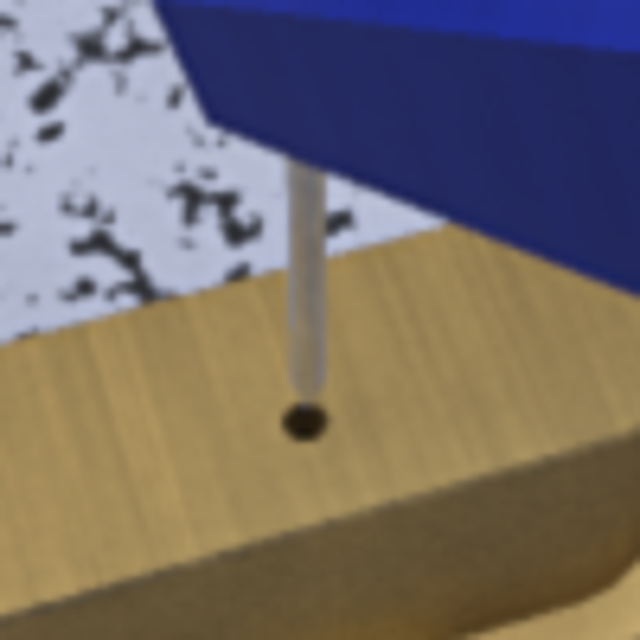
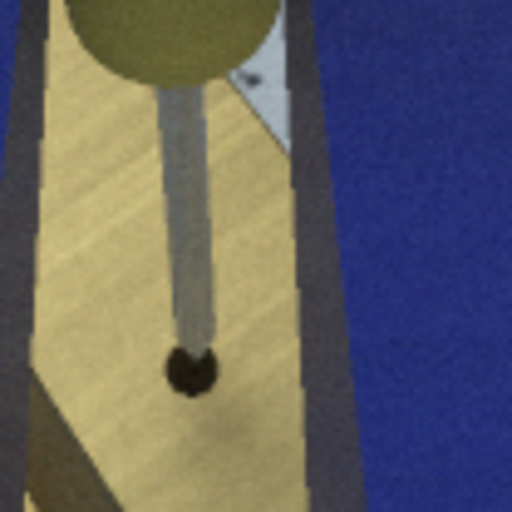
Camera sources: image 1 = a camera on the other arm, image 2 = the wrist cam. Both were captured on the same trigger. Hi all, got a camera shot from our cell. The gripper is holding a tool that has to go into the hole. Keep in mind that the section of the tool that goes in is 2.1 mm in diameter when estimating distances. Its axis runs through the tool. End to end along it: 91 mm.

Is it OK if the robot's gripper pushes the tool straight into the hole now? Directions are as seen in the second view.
Yes. It's lined up and straight, so push it straight in.
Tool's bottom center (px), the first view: (308, 404)
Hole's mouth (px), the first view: (305, 421)
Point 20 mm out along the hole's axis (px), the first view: (304, 243)
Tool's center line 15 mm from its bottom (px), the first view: (307, 272)
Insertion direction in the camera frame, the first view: [-0.05, 0.54, 0.84]
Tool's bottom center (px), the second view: (197, 357)
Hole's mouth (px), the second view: (191, 368)
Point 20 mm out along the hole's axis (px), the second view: (179, 182)
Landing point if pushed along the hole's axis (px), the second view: (198, 370)
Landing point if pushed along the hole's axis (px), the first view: (308, 417)
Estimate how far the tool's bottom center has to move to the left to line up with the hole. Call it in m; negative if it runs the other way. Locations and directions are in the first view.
0.0002
